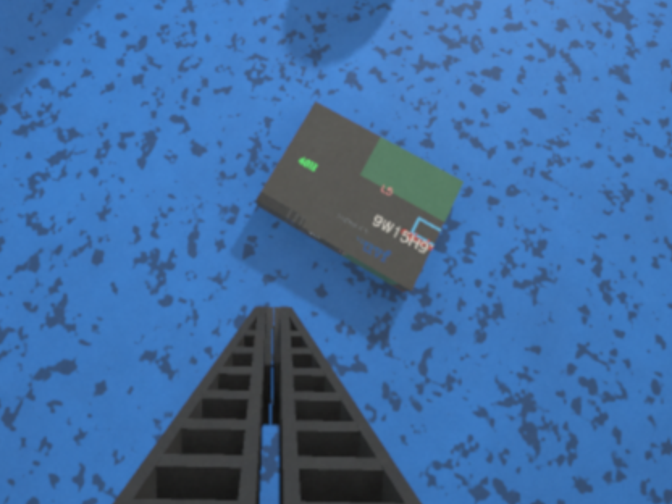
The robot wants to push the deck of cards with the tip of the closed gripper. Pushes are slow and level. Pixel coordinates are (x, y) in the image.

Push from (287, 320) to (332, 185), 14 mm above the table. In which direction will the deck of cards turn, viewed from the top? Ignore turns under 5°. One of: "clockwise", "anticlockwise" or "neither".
clockwise
